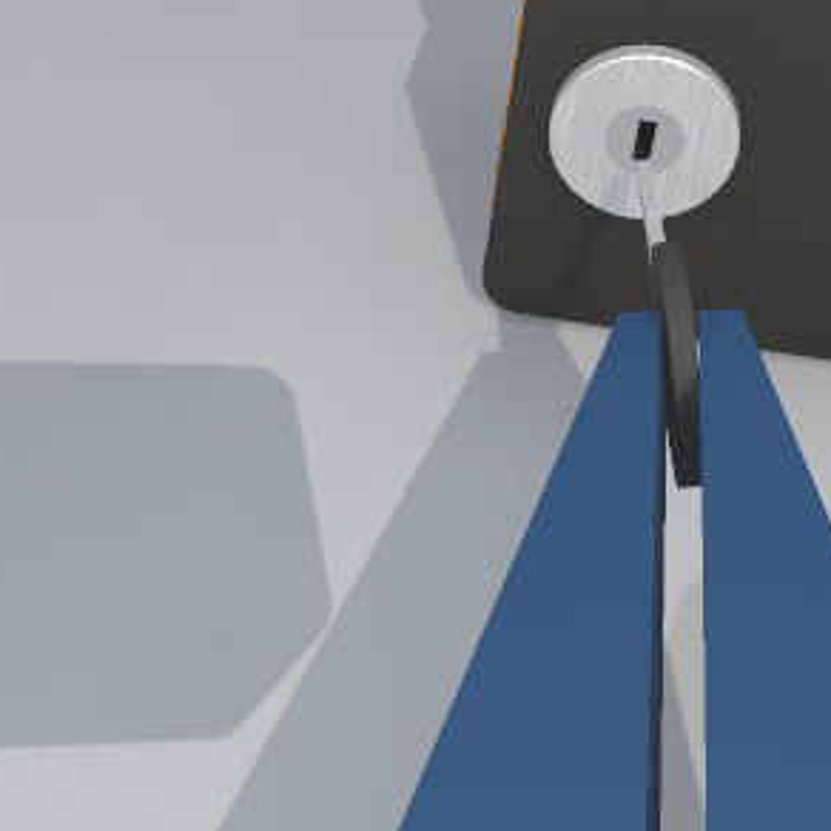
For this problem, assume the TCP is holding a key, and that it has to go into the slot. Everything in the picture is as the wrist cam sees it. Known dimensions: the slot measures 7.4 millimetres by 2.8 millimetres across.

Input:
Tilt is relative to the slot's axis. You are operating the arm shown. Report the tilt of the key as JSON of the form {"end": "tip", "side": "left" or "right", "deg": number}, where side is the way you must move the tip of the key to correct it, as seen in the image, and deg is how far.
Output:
{"end": "tip", "side": "right", "deg": 7}

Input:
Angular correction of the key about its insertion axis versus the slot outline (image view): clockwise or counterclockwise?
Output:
clockwise

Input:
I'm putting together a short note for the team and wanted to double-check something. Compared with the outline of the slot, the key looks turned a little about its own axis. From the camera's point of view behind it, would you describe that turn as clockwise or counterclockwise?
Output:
Counterclockwise

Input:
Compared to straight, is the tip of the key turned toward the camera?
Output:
Yes

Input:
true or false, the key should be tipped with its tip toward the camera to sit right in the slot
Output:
false
